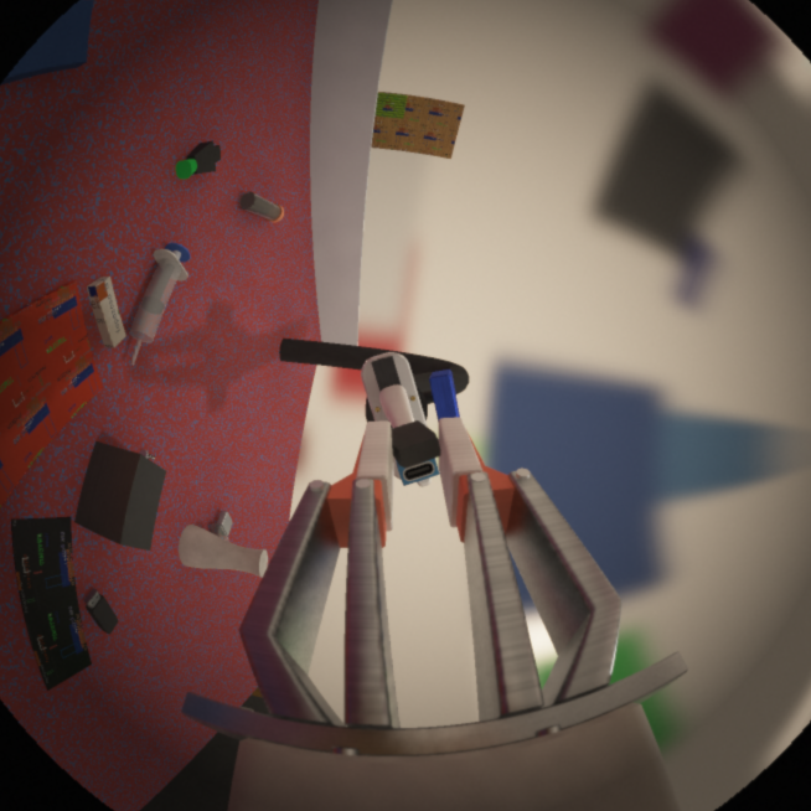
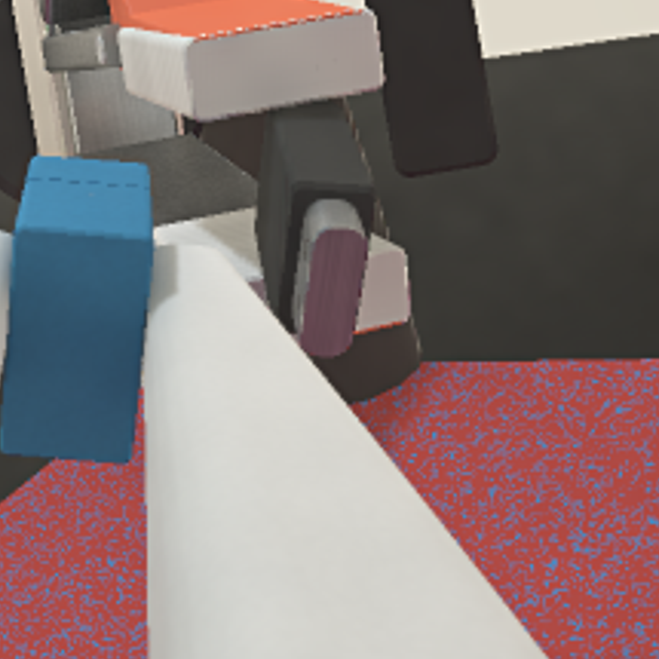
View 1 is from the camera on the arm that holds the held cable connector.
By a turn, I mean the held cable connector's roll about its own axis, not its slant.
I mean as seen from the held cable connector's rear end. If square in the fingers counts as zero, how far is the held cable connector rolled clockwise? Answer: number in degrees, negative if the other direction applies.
-13

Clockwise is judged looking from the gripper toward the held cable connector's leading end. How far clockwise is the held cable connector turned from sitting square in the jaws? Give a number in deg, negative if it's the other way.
-13

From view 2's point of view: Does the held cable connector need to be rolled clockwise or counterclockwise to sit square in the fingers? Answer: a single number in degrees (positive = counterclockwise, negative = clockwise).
+13
